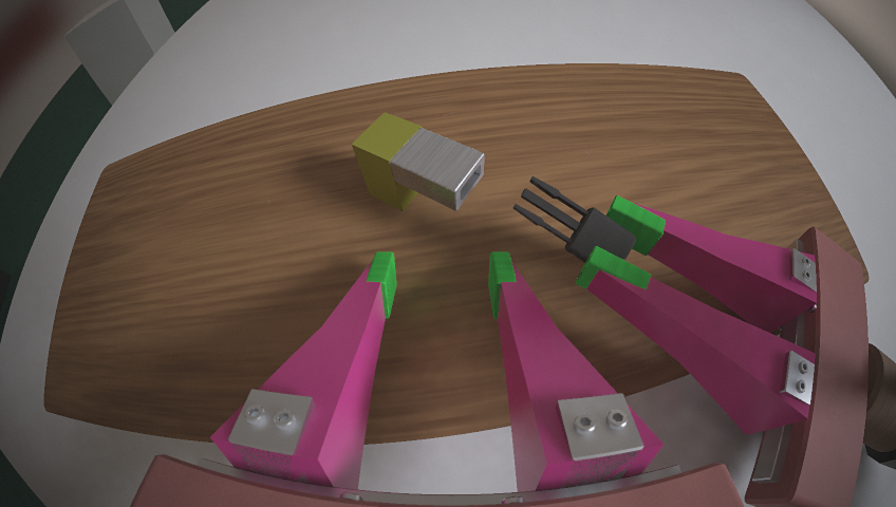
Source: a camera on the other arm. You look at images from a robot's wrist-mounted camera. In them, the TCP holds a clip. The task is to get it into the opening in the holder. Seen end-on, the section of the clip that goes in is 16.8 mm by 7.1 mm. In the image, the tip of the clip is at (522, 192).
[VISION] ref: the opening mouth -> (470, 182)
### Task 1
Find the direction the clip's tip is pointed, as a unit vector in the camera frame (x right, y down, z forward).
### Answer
[-0.84, -0.54, 0.12]

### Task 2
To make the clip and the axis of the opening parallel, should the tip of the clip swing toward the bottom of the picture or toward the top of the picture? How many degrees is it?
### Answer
Down, 7 degrees

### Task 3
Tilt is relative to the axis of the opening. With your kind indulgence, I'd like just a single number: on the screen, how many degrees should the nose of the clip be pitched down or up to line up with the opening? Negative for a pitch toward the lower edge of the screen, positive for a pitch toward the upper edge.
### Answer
-7°

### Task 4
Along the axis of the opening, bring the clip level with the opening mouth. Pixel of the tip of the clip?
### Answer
(472, 169)

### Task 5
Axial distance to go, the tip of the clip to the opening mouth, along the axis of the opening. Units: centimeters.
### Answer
2.40 cm

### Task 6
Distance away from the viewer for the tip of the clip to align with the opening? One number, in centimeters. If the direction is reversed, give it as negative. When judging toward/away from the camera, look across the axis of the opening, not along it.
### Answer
0.51

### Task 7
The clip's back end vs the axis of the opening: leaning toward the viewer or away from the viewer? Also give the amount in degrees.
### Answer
Away, 9 degrees

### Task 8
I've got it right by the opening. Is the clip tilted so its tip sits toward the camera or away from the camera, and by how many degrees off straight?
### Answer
Tip toward the camera, 9°

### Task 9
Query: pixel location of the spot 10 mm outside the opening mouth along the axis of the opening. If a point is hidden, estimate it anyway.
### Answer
(490, 191)

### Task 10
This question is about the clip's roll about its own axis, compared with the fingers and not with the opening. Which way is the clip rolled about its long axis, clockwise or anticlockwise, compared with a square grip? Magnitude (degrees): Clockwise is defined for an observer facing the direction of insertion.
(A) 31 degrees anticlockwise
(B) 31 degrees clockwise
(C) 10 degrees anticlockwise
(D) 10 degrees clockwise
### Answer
A

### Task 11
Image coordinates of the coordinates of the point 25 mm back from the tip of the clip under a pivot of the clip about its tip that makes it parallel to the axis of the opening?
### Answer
(577, 218)

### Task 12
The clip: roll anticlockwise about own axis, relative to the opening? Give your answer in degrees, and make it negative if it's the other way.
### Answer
27

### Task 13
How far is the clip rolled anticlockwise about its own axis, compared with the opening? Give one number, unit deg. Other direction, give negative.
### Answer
27

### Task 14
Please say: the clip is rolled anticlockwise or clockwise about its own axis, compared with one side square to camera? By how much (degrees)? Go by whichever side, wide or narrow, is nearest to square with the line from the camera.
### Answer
Clockwise, 8 degrees

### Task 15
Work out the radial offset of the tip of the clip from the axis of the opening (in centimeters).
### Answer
0.75 cm
